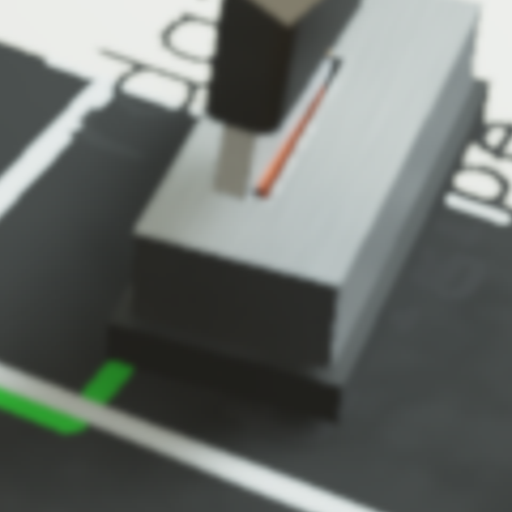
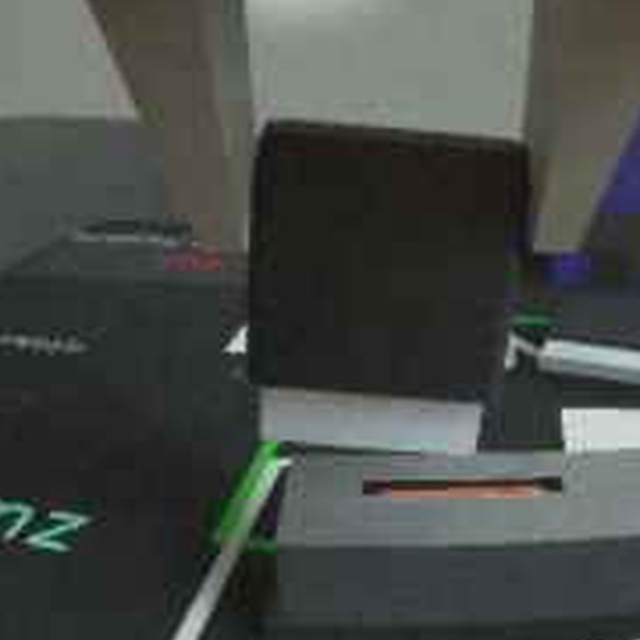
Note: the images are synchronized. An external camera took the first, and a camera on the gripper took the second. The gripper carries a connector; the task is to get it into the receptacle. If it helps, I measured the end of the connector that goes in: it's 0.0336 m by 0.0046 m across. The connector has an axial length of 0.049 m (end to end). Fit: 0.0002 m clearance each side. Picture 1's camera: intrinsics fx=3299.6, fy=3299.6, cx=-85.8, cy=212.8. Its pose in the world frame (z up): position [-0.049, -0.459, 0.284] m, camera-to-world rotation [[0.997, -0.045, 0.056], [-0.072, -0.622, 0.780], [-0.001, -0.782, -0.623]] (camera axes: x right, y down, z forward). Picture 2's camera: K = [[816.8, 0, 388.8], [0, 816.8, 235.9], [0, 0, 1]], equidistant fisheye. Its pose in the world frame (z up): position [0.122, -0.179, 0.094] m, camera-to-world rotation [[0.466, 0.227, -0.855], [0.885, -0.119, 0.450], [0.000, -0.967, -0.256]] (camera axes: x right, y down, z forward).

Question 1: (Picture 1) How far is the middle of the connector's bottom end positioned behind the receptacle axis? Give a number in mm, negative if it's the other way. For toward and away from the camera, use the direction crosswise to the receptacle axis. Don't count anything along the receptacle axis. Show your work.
Picture 1: leading end at [271, 131], receptacle at [290, 123]
Picture 2: leading end at [367, 441], receptacle at [463, 487]
Let g be the gap along the axis, d the offset away from picture 1's camera, and s the offset to the right in picture 1
s ≈ -2.3 mm
In picture 1 it looks -1.2 mm out along the axis: 0.8 g + 0.6 d = -1.2
In picture 2 it looks -15.4 mm across the axis (right is positive): 0.93 d + 0.37 s = -15.4
Solving: g = 10.2 mm, d = -15.6 mm
Answer: -15.6
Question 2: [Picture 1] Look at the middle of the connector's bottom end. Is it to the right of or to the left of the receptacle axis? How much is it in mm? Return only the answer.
2.3 mm left
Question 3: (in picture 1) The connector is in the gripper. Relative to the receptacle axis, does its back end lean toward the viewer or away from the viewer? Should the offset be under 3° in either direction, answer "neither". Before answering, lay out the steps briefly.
If it were straight, the connector would be seen about 53° from end-on
It's seen about 57° from end-on
Its back end leans 57 - 53 = 4° away from the viewer, so its leading end points toward the viewer
Answer: away
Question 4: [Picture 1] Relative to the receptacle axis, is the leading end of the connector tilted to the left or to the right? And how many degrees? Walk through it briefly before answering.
Leading end at [271, 131]
10 mm back along its center line: [282, 65]
If it were straight, that would be at [276, 67]
The difference has a component of 5.7 px to the right
At about 8.05 px/mm, that's 5.7 / 8.05 = 0.7 mm
Its back end leans asin(0.7 / 10) = 4° that way, so its leading end points to the left
Answer: 4° left
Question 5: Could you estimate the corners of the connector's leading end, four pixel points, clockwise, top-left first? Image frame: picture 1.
[295, 65], [328, 74], [246, 202], [210, 192]
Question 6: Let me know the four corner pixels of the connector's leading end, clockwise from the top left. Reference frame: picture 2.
[263, 424], [471, 441], [474, 456], [259, 439]
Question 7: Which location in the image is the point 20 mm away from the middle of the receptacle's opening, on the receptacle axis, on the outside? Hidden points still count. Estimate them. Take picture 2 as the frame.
[467, 379]
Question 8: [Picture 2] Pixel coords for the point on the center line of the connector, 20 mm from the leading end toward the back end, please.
[378, 326]
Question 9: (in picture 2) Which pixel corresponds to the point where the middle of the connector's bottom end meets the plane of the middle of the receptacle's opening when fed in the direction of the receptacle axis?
[368, 494]
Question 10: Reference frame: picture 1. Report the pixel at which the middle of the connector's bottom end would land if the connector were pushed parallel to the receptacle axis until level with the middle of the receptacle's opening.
[266, 194]
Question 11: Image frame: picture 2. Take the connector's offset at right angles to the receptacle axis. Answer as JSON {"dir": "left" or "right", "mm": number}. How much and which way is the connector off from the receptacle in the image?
{"dir": "left", "mm": 15.6}
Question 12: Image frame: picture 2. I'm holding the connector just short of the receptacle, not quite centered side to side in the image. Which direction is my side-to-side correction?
Rightward.
